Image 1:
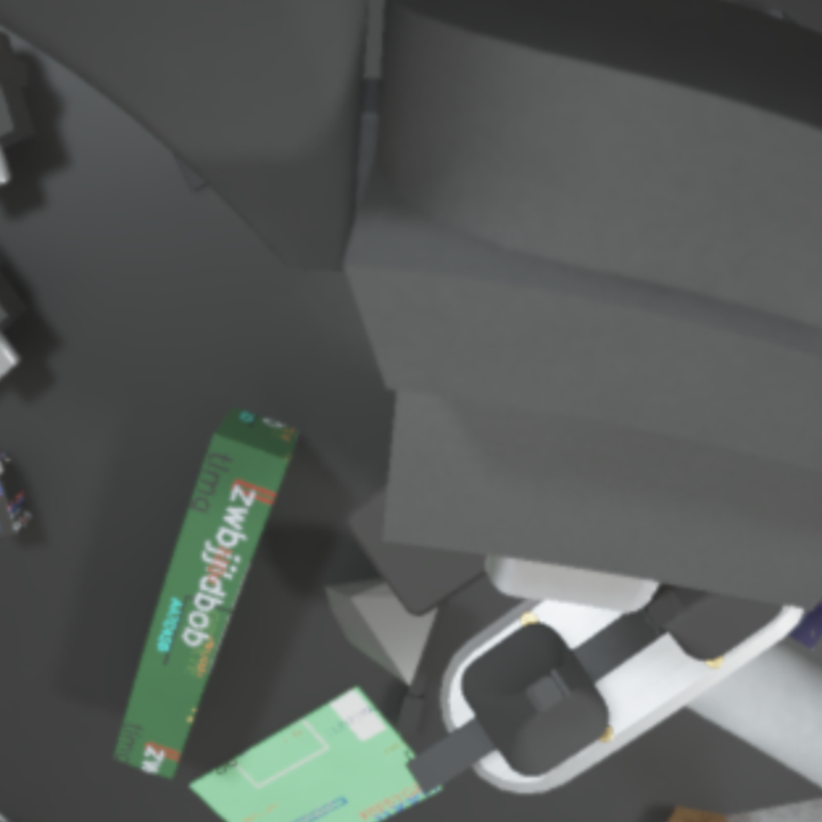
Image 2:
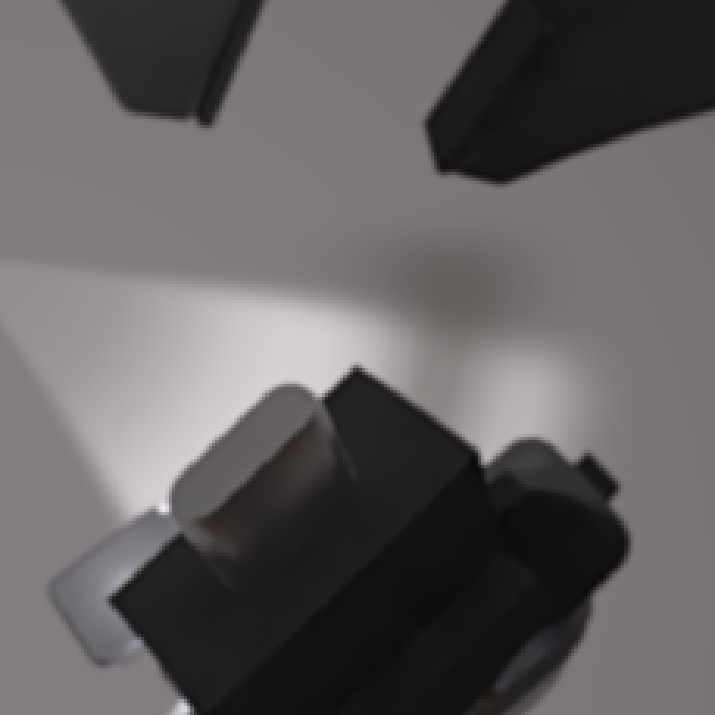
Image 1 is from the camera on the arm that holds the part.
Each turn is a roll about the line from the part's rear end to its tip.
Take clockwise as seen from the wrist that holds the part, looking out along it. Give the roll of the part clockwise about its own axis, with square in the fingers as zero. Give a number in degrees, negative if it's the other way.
6

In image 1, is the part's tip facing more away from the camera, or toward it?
Away

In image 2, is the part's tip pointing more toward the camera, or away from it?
Toward

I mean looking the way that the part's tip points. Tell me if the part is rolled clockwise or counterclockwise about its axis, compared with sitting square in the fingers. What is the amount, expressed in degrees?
6° clockwise

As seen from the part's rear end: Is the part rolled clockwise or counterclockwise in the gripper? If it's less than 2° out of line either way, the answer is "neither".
Clockwise
